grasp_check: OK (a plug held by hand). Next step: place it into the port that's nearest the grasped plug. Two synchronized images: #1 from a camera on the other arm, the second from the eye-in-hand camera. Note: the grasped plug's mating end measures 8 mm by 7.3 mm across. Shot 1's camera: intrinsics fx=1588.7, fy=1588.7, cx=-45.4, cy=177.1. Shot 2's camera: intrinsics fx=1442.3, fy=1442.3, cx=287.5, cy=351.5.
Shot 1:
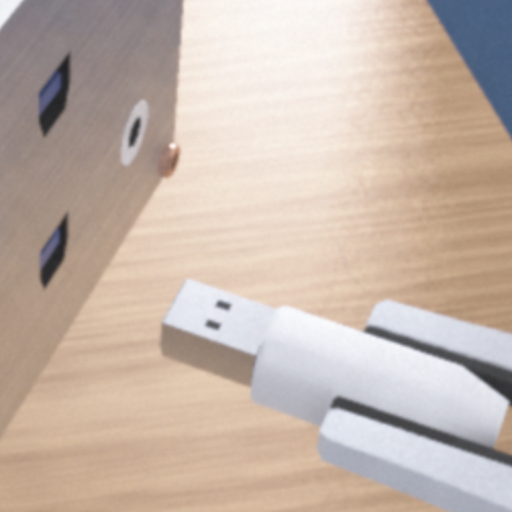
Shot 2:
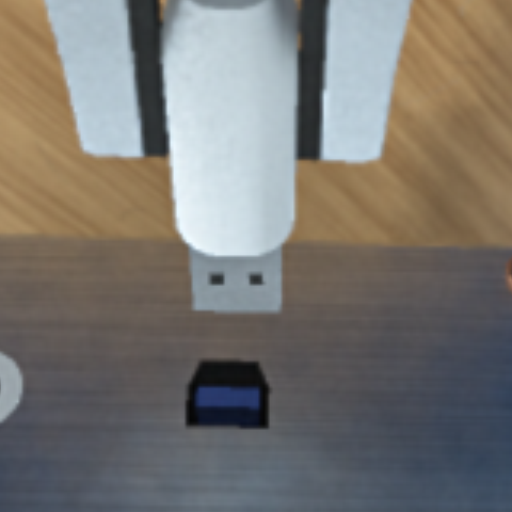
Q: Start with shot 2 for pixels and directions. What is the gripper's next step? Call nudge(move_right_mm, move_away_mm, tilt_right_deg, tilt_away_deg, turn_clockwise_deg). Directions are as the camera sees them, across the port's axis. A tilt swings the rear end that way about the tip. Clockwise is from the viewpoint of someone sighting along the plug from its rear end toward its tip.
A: nudge(-1.4, -3.4, 0, -1, 0)
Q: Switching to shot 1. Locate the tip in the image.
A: [171, 320]
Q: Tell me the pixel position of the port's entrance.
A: [54, 253]
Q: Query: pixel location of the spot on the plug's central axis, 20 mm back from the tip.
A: [330, 376]
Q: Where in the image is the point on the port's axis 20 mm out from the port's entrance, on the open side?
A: [205, 303]
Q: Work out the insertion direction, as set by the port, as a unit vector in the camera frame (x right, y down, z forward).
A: [-0.89, -0.28, 0.37]
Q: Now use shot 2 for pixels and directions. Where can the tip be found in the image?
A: [238, 280]
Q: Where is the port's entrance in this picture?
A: [228, 393]
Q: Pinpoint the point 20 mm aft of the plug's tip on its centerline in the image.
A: [234, 145]
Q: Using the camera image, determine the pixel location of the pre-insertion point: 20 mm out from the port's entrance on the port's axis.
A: [223, 290]
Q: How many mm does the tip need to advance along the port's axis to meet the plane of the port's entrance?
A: 16.3 mm
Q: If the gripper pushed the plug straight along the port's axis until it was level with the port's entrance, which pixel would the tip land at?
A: [241, 364]
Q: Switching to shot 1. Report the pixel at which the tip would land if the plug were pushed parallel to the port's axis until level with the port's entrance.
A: [50, 279]
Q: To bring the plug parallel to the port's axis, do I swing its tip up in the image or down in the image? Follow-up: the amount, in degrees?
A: Down, 1 deg
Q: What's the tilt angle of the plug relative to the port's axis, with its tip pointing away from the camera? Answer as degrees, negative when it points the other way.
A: -1
